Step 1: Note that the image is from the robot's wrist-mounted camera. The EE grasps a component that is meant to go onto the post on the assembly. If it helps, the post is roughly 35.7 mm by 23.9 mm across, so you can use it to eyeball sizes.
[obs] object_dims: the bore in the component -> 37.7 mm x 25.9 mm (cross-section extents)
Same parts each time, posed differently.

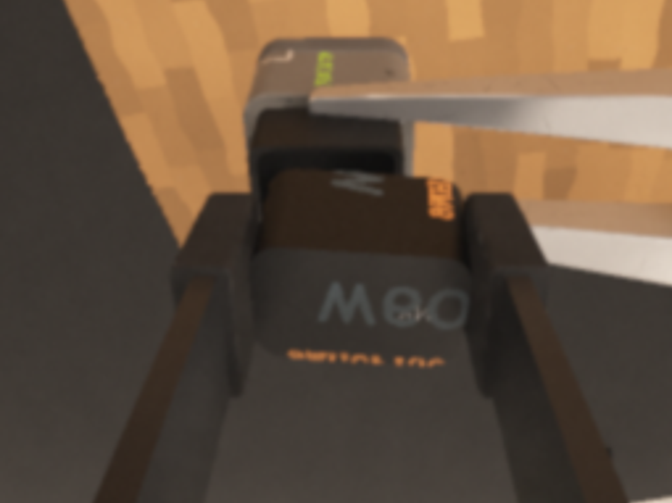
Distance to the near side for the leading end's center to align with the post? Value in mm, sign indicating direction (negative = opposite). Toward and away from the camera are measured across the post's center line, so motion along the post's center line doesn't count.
0
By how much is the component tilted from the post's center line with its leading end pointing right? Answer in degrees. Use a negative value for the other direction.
3
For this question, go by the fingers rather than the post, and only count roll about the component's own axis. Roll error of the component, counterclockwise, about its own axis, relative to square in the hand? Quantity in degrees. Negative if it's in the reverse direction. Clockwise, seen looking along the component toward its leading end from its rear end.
-2
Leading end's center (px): (364, 228)
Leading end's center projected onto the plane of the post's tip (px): (364, 192)
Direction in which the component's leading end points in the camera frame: [0.05, -0.56, 0.83]
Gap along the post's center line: 14 mm

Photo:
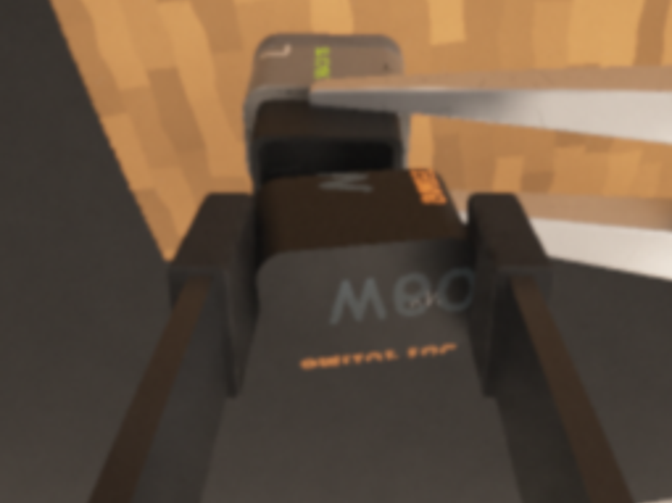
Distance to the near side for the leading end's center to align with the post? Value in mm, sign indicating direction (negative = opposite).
1
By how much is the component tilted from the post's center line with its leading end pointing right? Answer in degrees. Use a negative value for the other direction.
-6
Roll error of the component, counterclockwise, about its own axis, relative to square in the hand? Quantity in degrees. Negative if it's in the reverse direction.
0
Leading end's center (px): (351, 230)
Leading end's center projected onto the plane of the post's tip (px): (349, 183)
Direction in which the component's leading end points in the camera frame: [-0.14, -0.51, 0.85]
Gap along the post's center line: 18 mm

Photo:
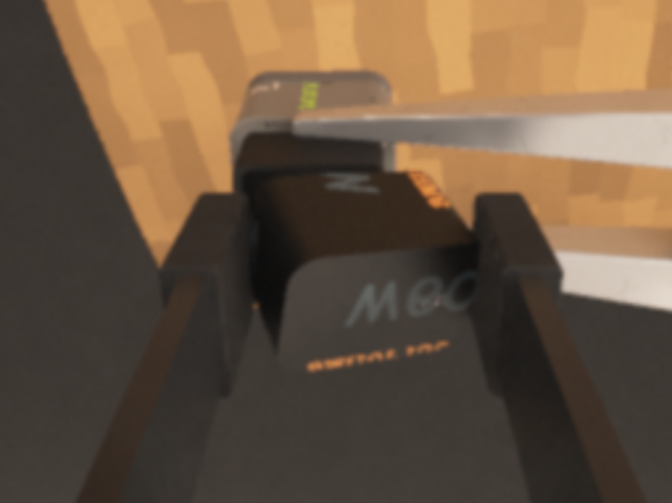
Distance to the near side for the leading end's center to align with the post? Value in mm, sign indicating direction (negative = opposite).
-5
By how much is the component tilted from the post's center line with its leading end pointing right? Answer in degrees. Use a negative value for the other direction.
-21
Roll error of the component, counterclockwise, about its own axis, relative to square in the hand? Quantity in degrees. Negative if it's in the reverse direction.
-11
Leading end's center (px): (339, 228)
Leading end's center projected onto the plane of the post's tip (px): (341, 193)
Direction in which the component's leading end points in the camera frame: [-0.35, -0.55, 0.76]
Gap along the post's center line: 15 mm

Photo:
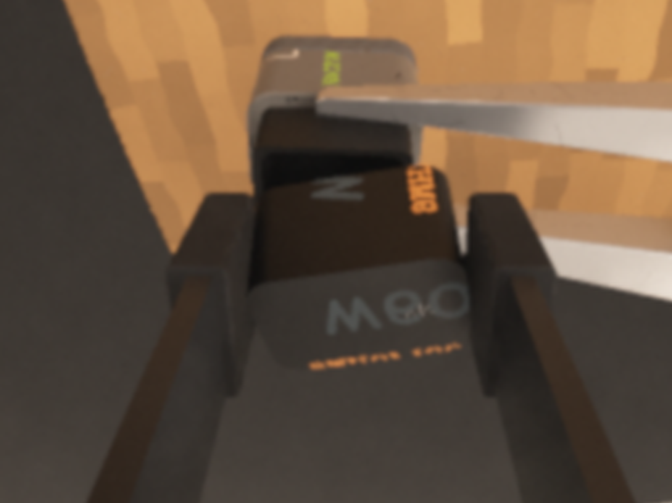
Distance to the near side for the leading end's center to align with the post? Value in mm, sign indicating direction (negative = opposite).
1
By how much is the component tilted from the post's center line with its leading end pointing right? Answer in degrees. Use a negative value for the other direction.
-2
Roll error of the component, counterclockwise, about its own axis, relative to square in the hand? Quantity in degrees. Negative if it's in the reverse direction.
10
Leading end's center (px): (358, 224)
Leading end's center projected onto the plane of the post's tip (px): (358, 199)
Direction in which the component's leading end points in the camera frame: [-0.04, -0.67, 0.75]
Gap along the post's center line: 10 mm

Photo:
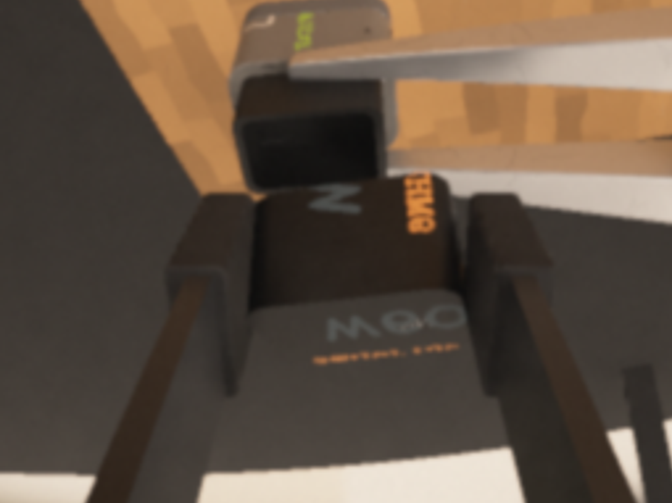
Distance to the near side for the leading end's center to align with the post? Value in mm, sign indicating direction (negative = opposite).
-1
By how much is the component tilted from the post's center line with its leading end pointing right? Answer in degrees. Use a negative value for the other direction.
-1
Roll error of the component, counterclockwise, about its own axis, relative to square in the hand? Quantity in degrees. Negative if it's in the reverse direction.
13
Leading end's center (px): (359, 220)
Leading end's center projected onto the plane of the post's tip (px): (359, 152)
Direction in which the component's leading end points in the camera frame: [-0.02, -0.82, 0.58]
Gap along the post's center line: 24 mm

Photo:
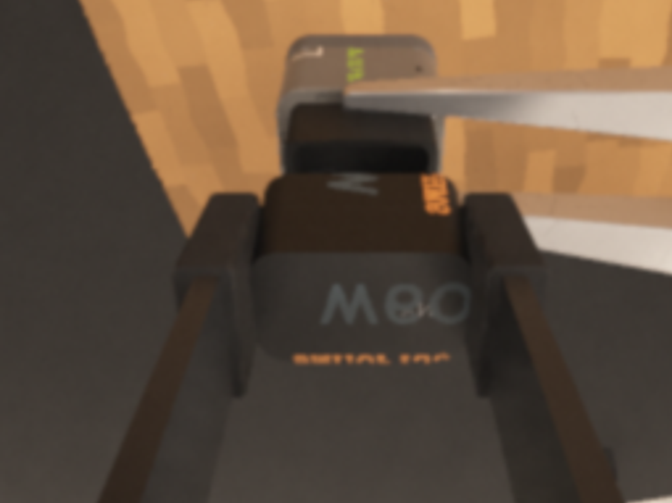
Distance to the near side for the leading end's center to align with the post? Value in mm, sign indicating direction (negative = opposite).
0
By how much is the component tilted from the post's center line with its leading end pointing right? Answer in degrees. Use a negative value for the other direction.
0
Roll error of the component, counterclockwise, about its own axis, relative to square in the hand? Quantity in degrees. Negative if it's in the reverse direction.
0
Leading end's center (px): (361, 228)
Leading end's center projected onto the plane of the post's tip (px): (361, 183)
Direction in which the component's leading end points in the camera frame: [0.00, -0.56, 0.83]
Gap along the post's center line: 17 mm

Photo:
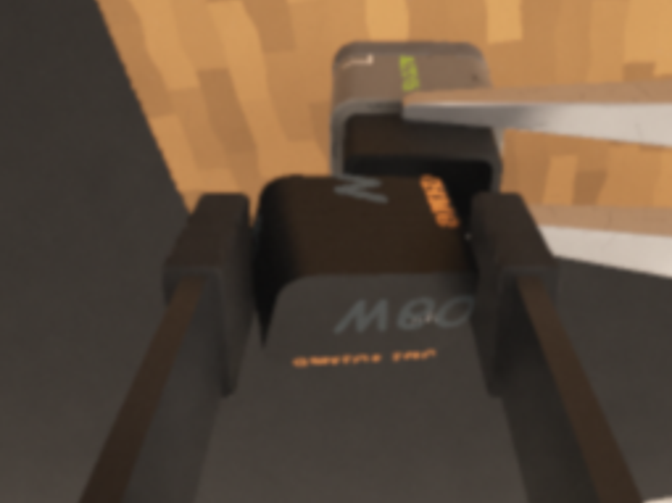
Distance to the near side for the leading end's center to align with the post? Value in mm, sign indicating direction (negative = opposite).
-1
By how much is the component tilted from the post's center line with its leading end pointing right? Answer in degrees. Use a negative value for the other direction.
-12
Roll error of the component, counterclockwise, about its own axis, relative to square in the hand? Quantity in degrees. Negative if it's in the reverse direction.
-15
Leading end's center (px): (346, 224)
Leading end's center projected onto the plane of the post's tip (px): (347, 197)
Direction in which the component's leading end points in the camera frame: [-0.22, -0.69, 0.68]
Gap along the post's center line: 10 mm
